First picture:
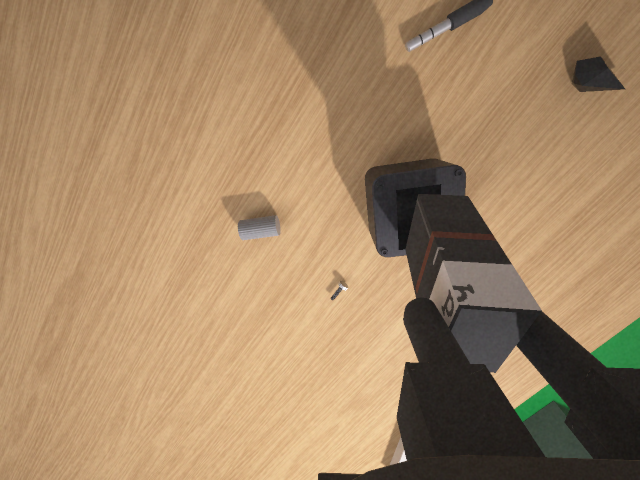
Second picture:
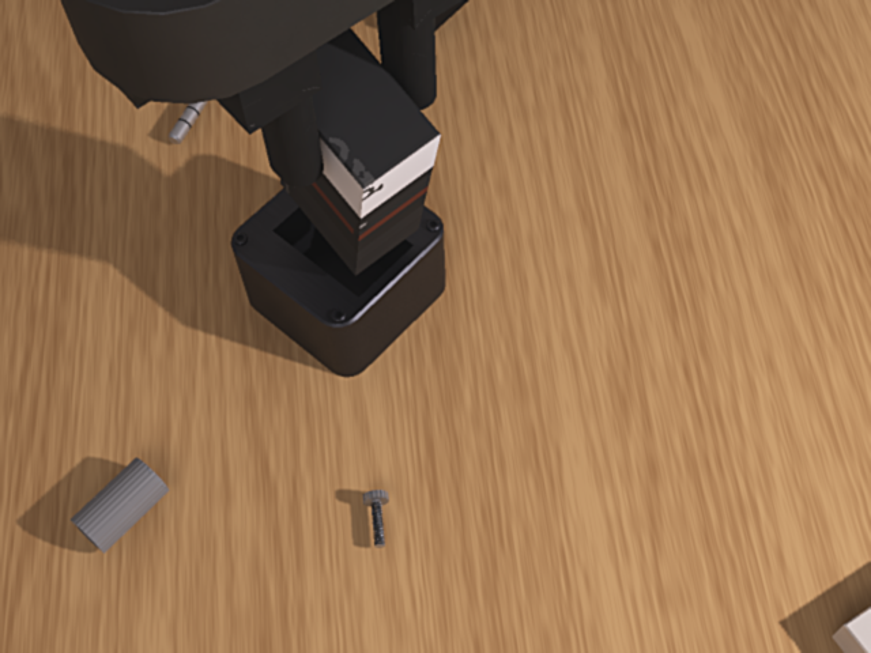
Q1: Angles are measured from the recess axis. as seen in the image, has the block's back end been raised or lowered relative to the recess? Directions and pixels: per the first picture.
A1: it's been lowered.
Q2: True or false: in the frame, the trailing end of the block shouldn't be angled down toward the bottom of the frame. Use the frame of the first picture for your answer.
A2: True
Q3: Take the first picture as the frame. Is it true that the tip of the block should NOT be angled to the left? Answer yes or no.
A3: no
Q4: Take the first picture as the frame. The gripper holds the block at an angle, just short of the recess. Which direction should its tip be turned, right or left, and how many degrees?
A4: Left, 4 degrees
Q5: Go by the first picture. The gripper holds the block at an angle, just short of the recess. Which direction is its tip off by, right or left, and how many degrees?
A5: Right, 4 degrees
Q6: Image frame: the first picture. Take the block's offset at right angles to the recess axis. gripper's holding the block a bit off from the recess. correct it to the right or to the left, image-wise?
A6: to the left
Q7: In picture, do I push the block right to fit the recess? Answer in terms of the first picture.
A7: No
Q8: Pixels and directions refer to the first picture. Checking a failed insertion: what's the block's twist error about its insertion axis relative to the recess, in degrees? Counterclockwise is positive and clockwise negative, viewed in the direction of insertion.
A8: -9°
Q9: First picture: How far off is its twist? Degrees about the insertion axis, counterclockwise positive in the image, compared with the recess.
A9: -9
